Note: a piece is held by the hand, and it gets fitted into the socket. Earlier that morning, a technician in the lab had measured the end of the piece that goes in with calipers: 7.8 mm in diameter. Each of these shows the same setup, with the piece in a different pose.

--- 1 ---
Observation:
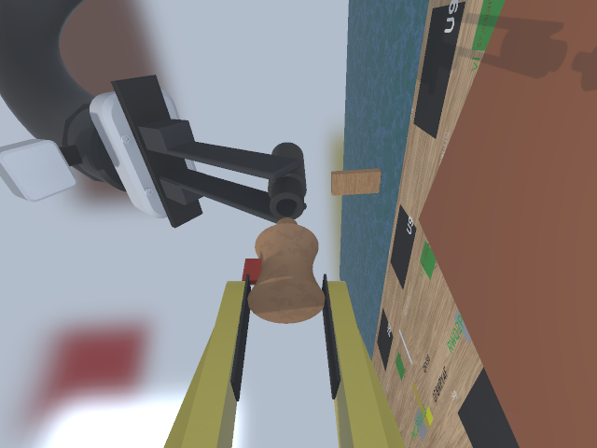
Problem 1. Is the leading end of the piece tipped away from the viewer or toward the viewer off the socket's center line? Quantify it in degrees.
0°
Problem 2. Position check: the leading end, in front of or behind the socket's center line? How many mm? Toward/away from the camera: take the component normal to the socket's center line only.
0.0 mm
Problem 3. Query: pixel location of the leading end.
(287, 225)
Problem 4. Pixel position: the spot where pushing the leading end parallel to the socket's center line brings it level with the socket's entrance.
(287, 207)

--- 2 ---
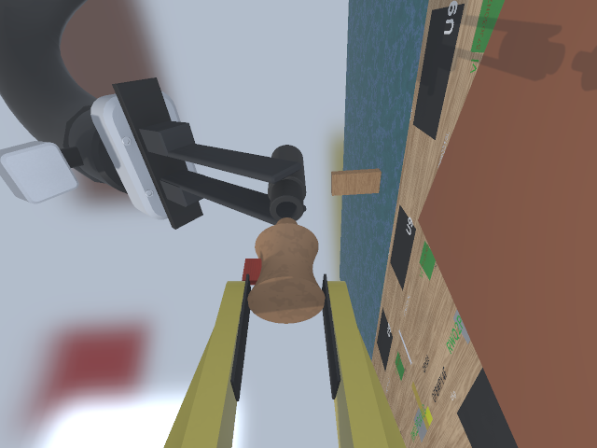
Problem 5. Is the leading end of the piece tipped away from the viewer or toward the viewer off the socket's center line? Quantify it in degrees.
0°
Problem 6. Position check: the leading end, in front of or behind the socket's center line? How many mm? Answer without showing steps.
in front, 1.5 mm
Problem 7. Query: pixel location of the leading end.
(287, 225)
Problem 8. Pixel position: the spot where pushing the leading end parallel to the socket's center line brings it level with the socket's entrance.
(287, 207)

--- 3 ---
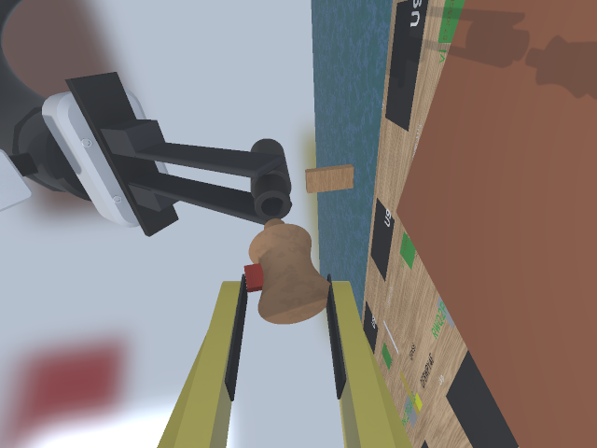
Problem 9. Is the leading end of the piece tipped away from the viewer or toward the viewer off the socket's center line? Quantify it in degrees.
0°
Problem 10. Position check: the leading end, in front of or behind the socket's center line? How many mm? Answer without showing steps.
behind, 3.7 mm
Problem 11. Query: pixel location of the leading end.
(274, 226)
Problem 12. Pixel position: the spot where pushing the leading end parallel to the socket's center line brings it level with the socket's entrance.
(273, 215)

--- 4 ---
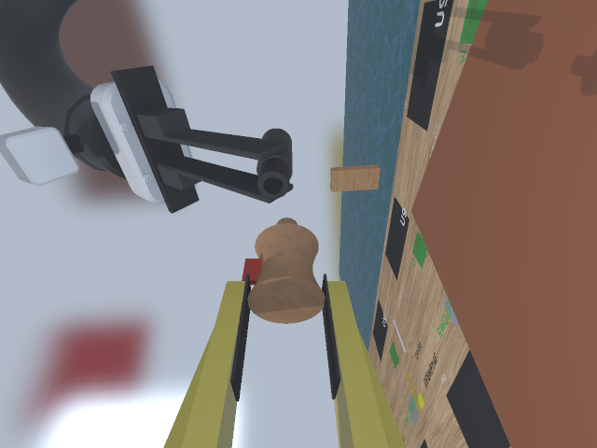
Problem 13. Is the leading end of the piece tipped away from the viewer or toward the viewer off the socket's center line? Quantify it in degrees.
away, 1°
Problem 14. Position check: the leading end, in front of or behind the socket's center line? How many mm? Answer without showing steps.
behind, 0.9 mm
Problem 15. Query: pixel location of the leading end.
(287, 225)
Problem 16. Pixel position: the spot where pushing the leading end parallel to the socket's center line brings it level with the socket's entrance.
(287, 188)

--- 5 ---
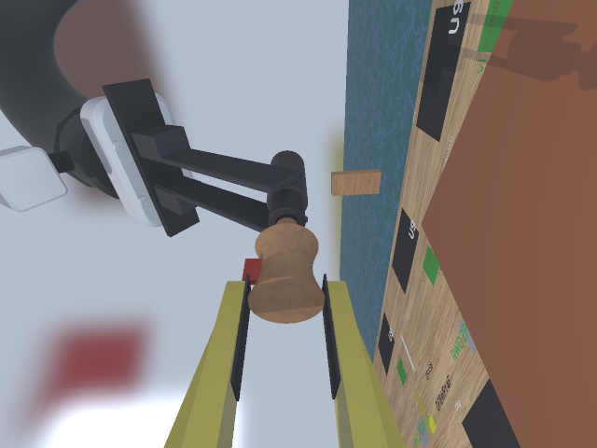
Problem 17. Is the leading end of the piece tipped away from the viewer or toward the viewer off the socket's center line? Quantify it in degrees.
0°
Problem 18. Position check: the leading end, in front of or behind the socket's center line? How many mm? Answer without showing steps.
0.0 mm
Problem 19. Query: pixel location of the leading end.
(287, 225)
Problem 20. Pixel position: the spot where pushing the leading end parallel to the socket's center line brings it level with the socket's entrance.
(287, 223)

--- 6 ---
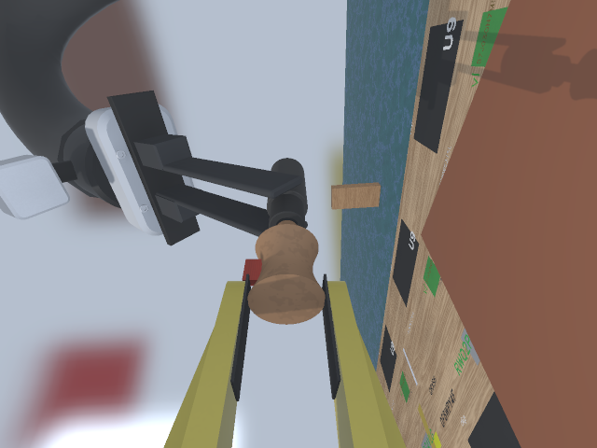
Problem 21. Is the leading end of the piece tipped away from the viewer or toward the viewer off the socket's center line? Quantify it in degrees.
0°
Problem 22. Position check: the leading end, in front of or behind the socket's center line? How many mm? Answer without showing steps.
in front, 0.3 mm
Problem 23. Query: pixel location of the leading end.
(287, 228)
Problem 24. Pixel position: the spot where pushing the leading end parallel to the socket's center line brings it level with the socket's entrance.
(287, 226)

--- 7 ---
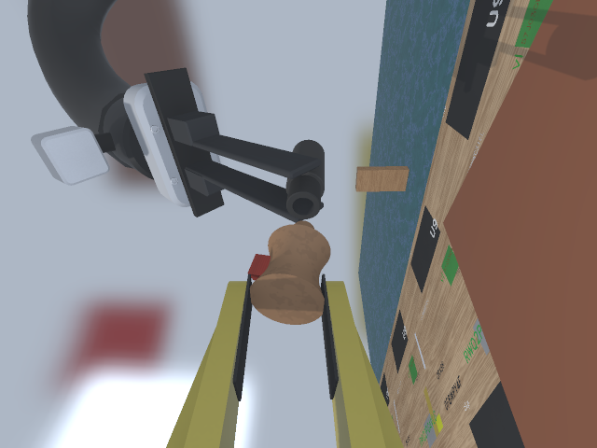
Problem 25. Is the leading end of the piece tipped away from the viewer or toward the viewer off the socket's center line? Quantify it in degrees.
away, 4°
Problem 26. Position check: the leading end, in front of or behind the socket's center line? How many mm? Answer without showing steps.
behind, 0.9 mm
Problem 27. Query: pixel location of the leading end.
(303, 229)
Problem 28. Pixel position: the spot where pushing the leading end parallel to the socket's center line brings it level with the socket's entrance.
(305, 208)

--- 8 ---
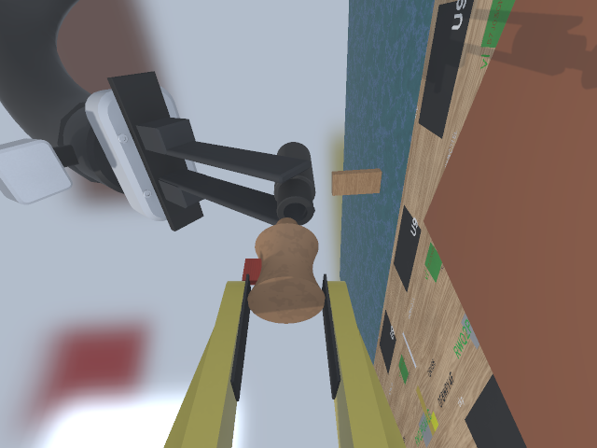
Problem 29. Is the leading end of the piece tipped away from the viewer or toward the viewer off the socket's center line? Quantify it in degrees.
0°
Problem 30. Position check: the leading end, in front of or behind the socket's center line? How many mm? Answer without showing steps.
behind, 3.2 mm
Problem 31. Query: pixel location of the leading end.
(287, 225)
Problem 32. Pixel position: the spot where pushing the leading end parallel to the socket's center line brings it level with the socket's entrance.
(287, 219)
